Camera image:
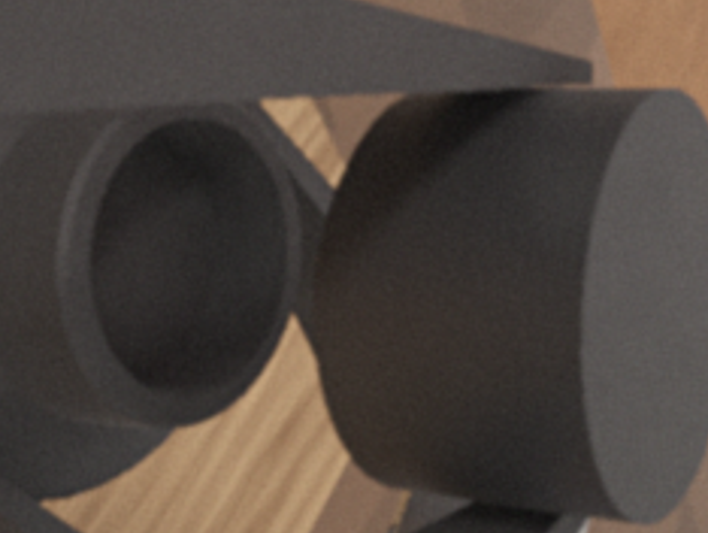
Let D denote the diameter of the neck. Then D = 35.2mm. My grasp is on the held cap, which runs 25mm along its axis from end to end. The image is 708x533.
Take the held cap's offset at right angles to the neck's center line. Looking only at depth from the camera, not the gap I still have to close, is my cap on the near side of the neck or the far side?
It's on the far side.
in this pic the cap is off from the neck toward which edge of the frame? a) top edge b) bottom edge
b
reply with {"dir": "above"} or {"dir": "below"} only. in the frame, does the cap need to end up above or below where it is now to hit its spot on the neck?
{"dir": "above"}
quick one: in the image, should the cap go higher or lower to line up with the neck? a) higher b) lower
a
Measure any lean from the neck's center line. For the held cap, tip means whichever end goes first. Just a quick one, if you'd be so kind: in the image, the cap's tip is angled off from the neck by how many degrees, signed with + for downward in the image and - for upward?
-2°
